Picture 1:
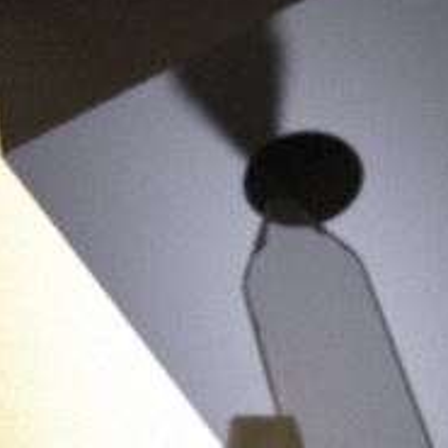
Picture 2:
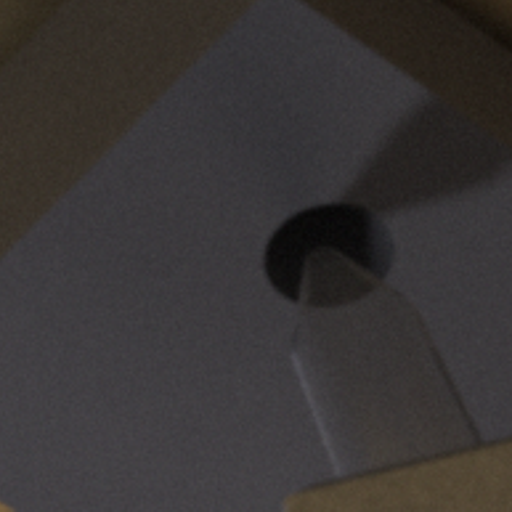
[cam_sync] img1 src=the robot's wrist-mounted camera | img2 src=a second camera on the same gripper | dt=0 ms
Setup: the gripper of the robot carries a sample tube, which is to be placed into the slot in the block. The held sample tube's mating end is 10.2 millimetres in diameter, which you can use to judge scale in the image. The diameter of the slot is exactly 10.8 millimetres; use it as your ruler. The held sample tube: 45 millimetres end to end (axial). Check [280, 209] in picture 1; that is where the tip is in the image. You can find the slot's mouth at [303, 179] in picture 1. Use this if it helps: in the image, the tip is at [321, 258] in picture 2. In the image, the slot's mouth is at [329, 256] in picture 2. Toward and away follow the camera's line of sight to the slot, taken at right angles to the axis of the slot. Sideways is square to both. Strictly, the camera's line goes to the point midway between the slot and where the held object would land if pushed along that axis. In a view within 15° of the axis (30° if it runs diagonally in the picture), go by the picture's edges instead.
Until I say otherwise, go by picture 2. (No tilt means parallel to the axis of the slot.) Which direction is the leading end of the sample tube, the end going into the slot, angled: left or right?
left

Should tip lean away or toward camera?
toward

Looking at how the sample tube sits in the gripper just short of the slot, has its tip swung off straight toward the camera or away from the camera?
Its tip has swung 2° away from the camera.

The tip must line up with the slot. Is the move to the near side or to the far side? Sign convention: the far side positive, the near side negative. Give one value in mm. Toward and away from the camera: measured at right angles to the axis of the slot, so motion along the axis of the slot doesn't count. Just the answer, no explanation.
2.7

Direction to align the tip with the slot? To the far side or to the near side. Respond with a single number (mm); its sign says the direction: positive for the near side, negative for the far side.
-2.7

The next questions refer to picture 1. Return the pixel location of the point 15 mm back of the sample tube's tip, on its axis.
[322, 338]

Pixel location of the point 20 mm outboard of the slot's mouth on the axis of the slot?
[372, 361]

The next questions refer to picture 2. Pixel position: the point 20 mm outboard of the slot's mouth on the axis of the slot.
[403, 457]

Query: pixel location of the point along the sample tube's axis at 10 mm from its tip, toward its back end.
[361, 349]

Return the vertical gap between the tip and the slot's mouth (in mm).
2.8

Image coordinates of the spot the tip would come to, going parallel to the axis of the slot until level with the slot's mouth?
[312, 234]

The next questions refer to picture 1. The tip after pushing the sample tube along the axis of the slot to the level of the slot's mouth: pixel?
[272, 186]
